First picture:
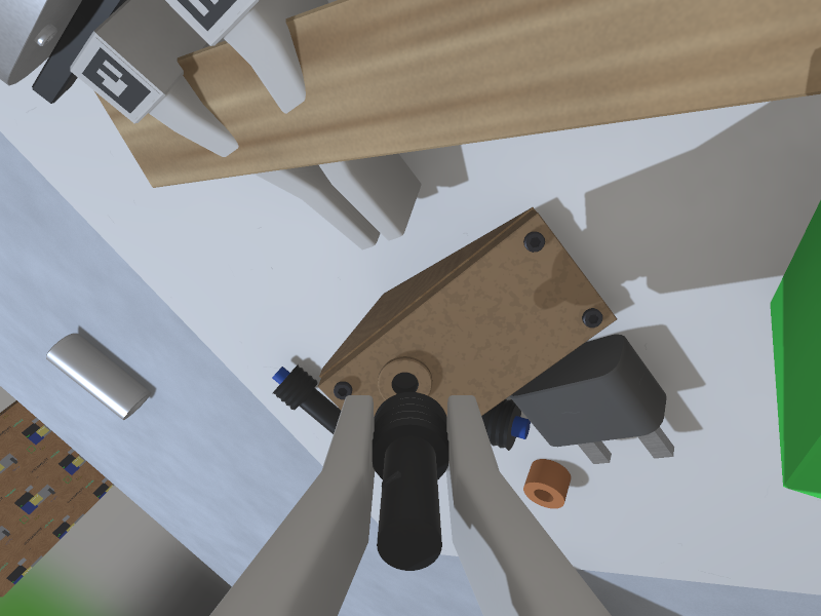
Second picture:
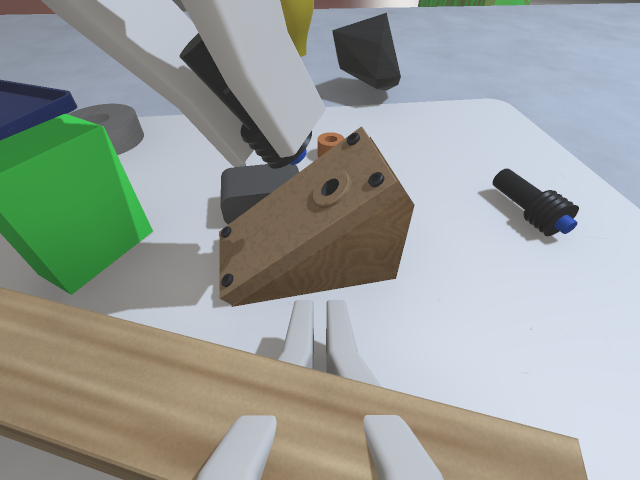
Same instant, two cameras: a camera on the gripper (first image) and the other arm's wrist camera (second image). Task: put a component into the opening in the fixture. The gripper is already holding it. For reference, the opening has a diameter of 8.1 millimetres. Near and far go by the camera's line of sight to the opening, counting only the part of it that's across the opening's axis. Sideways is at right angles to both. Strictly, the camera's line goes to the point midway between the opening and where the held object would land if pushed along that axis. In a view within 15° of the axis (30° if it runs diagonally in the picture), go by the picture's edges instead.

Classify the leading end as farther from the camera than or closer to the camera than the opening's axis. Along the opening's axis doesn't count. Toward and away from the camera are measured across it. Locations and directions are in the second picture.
farther
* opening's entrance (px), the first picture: (405, 384)
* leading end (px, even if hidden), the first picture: (410, 414)
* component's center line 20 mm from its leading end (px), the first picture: (410, 461)
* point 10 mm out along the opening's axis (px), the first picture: (404, 400)
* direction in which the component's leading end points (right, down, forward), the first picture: [0.01, -0.32, 0.95]
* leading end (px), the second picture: (298, 156)
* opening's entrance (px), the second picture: (329, 187)
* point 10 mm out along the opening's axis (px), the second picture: (314, 170)
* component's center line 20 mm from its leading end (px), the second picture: (259, 112)
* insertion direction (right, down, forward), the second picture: [0.56, 0.50, 0.66]
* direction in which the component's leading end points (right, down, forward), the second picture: [0.55, 0.51, 0.66]
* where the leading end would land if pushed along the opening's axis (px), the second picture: (326, 187)
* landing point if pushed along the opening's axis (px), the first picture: (410, 384)
